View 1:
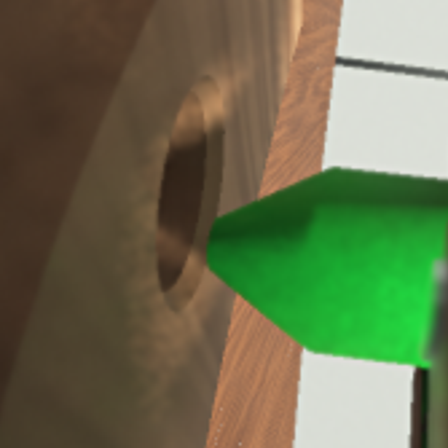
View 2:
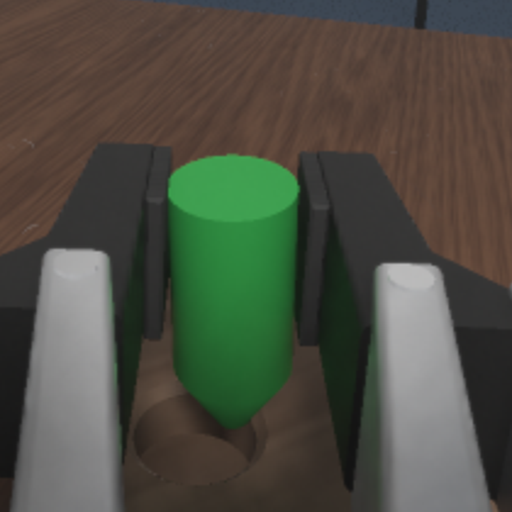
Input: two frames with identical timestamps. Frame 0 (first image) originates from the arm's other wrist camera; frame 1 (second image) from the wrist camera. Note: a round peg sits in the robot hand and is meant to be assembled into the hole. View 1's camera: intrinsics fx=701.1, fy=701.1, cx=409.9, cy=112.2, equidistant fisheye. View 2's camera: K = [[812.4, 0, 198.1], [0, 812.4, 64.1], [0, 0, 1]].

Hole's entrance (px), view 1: (194, 194)
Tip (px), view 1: (215, 244)
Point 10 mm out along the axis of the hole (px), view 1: (299, 209)
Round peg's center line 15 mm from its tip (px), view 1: (367, 265)
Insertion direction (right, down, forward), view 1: [-0.99, -0.13, -0.04]
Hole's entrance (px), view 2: (195, 427)
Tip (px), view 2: (232, 415)
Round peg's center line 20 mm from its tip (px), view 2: (232, 308)
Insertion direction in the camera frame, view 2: [-0.03, 0.95, 0.30]
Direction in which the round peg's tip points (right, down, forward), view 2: [0.02, 0.93, 0.36]
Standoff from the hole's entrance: 1.8 mm
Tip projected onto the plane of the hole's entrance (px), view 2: (232, 425)
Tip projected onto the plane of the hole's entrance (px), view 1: (197, 241)
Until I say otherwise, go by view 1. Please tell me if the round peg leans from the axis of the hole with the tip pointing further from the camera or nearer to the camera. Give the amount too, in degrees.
4° further
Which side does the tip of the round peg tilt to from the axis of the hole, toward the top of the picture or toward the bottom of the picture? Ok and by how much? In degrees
1° down
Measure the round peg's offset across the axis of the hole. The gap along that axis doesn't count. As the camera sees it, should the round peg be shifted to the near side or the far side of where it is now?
the near side
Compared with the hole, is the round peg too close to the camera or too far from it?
Too far
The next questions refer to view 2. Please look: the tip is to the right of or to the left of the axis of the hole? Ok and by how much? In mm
5.6 mm right
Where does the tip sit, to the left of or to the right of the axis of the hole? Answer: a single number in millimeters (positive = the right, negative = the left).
5.6
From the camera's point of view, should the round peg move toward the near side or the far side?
Toward the near side.
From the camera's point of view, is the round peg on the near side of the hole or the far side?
The far side.
